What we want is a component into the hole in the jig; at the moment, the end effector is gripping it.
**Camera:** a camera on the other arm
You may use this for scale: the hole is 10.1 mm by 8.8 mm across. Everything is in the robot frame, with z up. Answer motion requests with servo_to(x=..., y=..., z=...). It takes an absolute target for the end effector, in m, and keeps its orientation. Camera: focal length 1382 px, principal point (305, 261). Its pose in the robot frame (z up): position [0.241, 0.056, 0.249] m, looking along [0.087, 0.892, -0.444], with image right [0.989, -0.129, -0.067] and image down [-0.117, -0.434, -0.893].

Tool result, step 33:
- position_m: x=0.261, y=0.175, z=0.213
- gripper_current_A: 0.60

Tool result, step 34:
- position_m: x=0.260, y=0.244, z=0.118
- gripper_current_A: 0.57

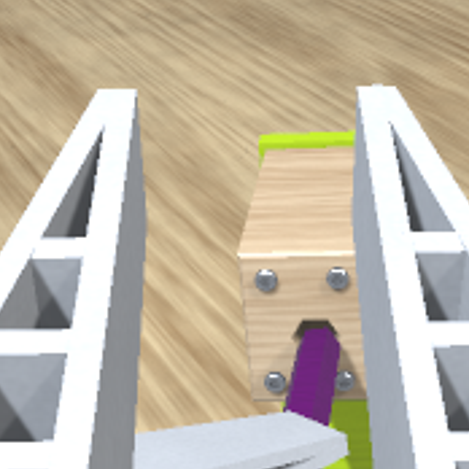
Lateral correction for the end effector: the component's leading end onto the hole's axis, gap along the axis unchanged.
servo_to(x=0.259, y=0.244, z=0.118)

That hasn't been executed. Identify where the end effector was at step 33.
x=0.261, y=0.175, z=0.213
